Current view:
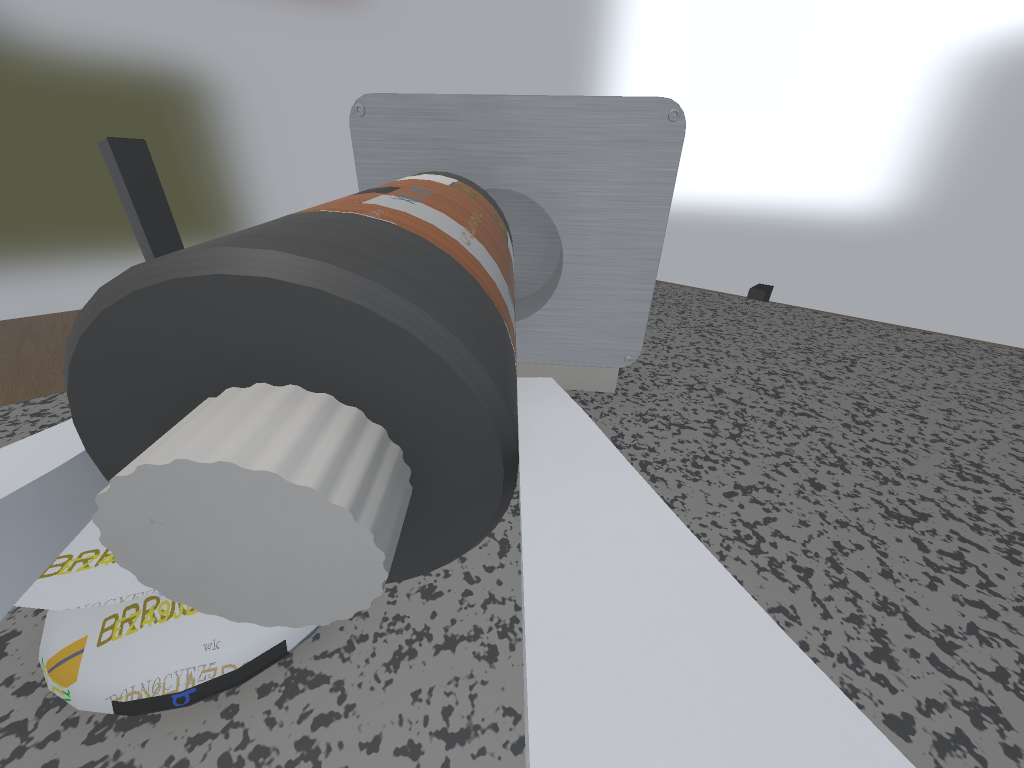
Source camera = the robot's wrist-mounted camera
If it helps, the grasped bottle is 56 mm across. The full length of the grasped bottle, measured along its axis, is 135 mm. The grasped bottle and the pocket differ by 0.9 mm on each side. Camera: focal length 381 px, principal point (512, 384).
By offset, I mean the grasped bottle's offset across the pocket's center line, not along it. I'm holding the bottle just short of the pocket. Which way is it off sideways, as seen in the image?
Left.
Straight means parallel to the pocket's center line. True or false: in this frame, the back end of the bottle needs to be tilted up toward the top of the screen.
True
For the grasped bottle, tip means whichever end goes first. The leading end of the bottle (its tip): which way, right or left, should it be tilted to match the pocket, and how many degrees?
Right, 5°
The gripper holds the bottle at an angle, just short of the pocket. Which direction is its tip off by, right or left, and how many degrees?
Left, 5 degrees
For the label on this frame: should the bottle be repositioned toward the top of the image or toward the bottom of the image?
Bottom
